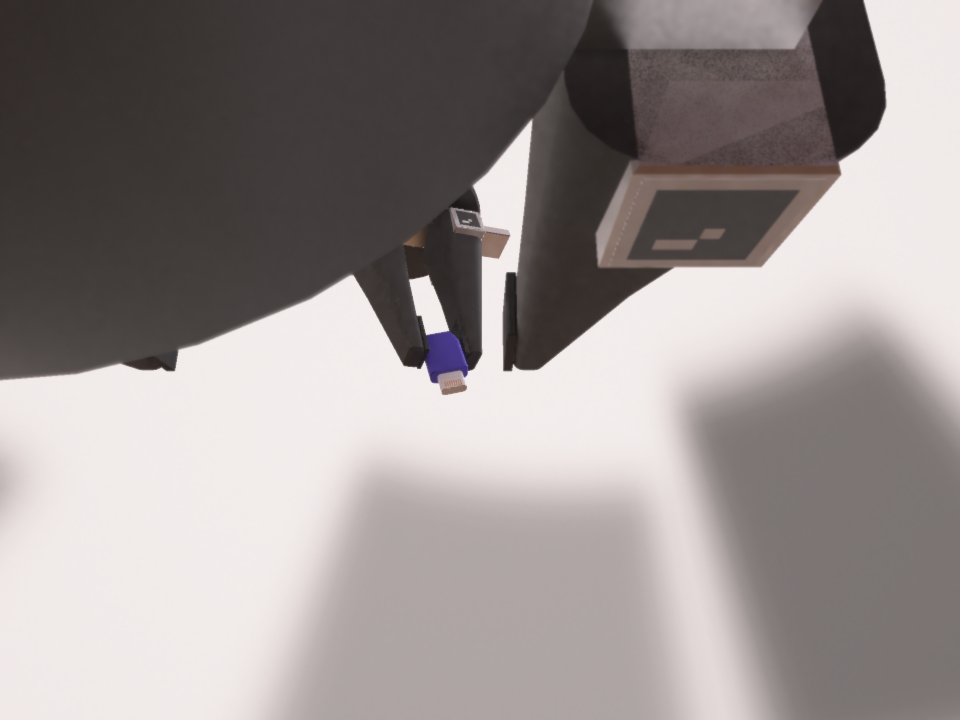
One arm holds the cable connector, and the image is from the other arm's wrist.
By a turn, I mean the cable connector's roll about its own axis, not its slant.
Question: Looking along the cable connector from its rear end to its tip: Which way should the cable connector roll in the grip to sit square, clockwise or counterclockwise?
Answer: counterclockwise
